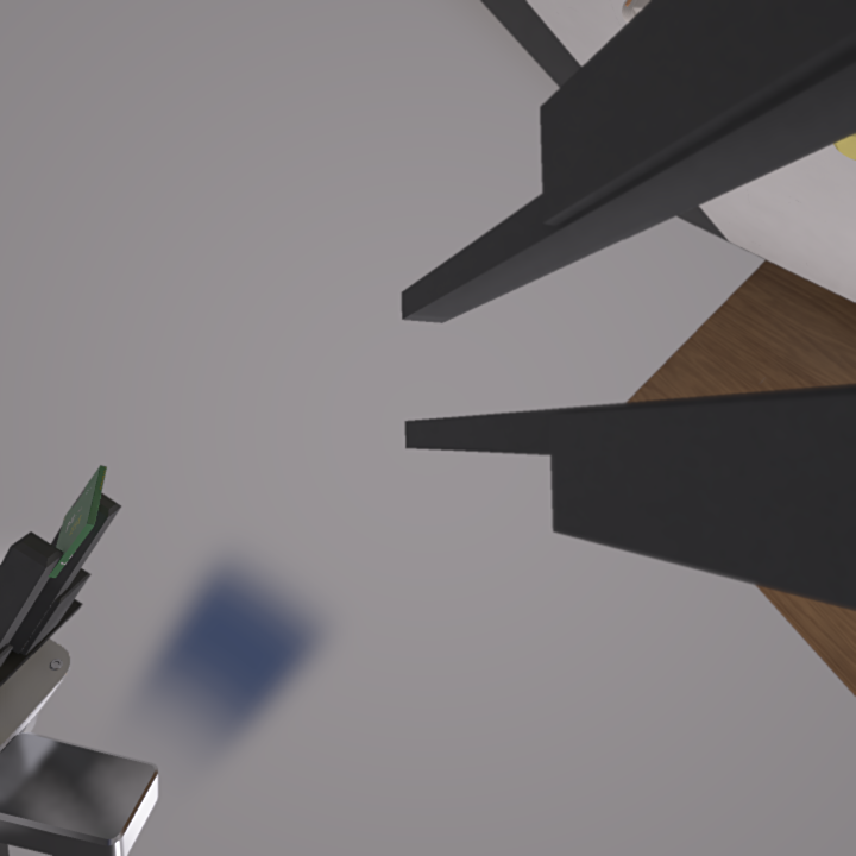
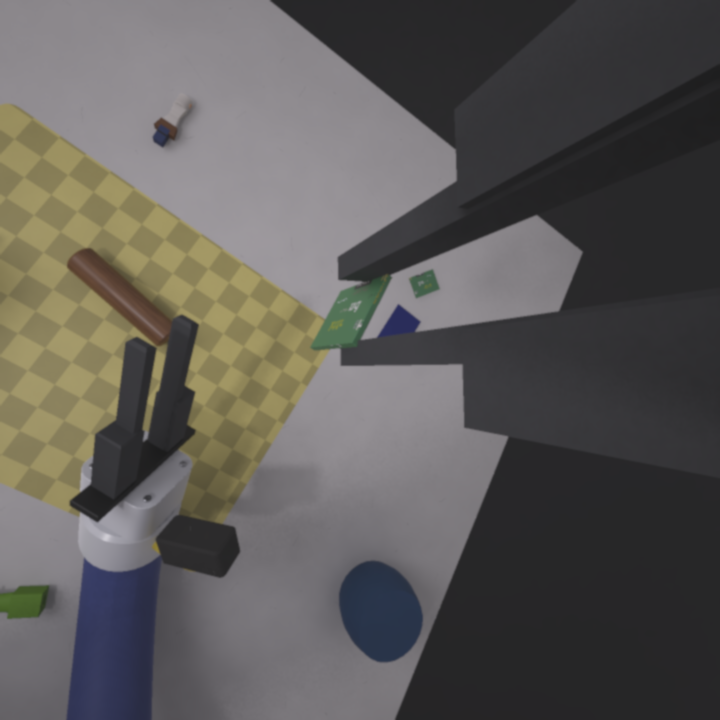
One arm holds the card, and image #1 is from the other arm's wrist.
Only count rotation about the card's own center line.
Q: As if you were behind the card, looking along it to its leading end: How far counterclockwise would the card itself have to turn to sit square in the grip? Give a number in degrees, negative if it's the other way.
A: +31
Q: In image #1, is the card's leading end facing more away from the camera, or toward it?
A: Toward
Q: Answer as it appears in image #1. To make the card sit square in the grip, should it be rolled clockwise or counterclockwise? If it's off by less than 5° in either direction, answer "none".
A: Clockwise
